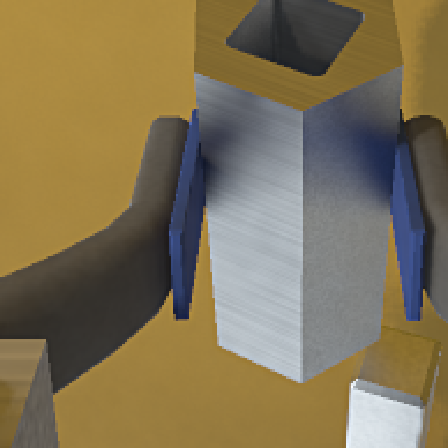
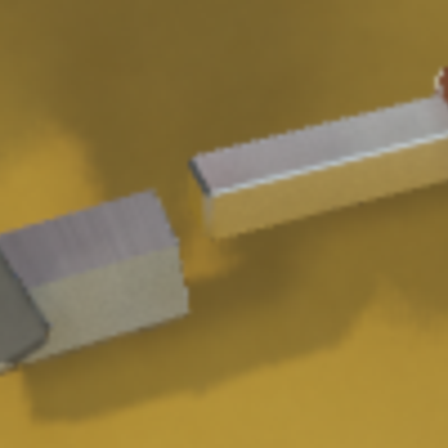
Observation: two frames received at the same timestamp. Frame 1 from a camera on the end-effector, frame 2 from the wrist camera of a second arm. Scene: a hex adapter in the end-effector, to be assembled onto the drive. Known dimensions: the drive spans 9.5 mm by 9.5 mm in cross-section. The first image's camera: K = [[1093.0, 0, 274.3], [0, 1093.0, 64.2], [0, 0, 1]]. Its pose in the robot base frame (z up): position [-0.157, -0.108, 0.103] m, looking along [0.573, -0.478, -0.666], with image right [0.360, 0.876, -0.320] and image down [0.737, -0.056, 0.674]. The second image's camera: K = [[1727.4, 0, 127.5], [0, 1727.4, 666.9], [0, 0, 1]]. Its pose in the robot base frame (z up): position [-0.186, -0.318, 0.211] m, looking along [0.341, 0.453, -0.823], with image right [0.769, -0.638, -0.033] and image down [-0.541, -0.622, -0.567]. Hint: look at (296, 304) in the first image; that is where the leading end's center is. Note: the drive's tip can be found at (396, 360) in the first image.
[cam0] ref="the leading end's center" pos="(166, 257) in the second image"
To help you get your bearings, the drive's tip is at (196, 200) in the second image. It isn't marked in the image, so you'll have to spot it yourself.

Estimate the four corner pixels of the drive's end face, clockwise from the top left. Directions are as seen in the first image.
(373, 324), (436, 341), (421, 398), (356, 379)

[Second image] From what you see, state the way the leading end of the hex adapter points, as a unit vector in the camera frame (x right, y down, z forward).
[0.94, -0.31, 0.13]

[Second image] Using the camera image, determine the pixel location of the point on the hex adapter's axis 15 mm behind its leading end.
(70, 285)

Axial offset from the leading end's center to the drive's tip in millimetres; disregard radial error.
9 mm

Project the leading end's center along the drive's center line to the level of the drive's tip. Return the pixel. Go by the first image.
(297, 345)

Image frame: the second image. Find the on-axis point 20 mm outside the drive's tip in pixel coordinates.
(71, 231)

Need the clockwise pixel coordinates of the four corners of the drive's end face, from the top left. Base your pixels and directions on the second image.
(187, 163), (205, 196), (204, 237), (187, 204)

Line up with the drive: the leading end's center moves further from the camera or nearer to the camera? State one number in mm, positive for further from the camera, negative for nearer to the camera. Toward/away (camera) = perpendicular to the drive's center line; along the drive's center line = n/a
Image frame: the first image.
-1

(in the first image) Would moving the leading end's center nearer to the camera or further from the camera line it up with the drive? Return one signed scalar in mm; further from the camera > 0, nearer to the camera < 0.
-1

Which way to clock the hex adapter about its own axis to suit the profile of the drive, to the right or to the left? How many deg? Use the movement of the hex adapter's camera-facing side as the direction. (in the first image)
right, 9 deg

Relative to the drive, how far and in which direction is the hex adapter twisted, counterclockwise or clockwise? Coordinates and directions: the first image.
It's twisted 9° clockwise.

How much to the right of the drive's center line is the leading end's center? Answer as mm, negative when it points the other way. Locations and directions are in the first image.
-12

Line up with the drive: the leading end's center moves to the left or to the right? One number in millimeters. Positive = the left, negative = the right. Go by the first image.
-12

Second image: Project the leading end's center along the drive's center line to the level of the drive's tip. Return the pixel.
(223, 242)

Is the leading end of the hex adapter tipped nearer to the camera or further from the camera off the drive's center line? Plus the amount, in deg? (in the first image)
nearer, 2 deg

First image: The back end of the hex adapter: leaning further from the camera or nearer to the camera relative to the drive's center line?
further

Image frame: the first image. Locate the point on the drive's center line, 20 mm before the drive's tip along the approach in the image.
(407, 265)

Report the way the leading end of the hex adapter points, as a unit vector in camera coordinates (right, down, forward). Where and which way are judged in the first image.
[0.02, 0.74, 0.68]
